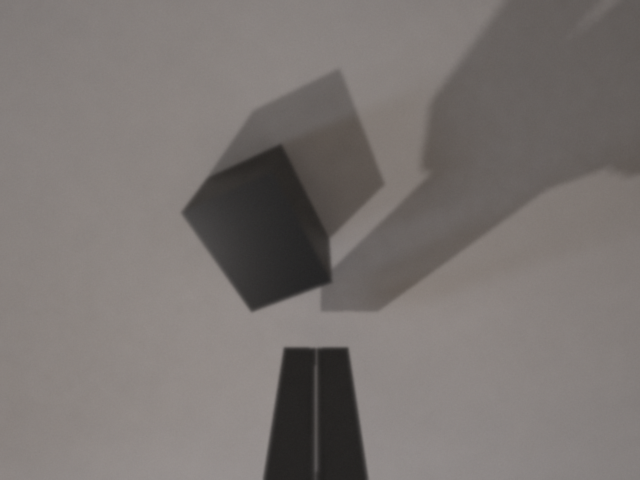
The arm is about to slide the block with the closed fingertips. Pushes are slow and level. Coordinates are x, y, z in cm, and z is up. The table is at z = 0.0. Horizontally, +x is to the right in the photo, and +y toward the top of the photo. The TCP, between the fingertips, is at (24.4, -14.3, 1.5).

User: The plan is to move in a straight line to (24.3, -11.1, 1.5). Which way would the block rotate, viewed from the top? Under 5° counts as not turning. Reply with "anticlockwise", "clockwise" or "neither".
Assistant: anticlockwise

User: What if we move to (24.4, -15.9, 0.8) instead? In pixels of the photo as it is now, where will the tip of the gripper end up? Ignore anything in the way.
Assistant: (316, 379)

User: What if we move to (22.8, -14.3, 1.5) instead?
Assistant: (258, 363)

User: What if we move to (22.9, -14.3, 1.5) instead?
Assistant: (261, 363)
